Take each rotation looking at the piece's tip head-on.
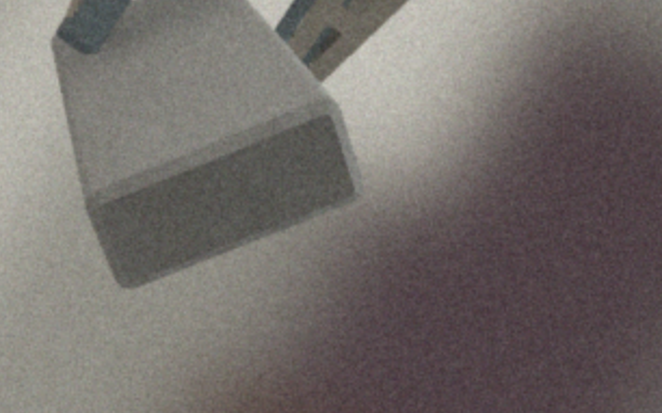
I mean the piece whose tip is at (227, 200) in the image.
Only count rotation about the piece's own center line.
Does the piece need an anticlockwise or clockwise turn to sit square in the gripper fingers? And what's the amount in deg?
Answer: Anticlockwise, 31.8°
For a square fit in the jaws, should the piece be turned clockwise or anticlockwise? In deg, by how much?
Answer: Anticlockwise, 31.8°
